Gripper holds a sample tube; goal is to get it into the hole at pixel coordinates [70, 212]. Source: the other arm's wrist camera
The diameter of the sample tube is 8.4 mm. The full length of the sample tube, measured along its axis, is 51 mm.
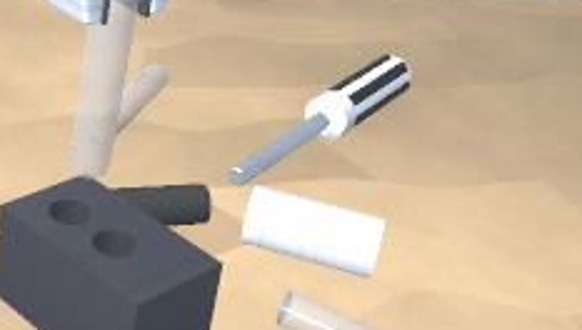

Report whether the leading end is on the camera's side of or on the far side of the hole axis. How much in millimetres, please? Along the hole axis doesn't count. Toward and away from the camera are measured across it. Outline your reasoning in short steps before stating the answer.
Leading end at [88, 172], hole at [70, 212]
Gap along the axis ≈ 14.0 mm
Pushed straight in, it lands at [81, 228]
Its miss has a component of 14.6 px towards the camera
Scale that way ≈ 2.47 px/mm
Offset = 14.6 / 2.47 = 5.9 mm
Answer: 5.9 mm to the camera's side
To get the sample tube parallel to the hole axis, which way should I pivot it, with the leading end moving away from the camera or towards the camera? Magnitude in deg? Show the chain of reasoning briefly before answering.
Leading end at [88, 172]
30 mm back along its center line: [106, 59]
If it were straight, that would be at [104, 43]
The difference has a component of 12.6 px towards the camera
At about 2.03 px/mm, that's 12.6 / 2.03 = 6.2 mm
Its rear end leans asin(6.2 / 30) = 12° that way, so its leading end points away from the camera
Answer: 12° towards
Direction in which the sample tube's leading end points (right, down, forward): [-0.11, 0.77, 0.62]
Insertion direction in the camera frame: [-0.10, 0.89, 0.45]
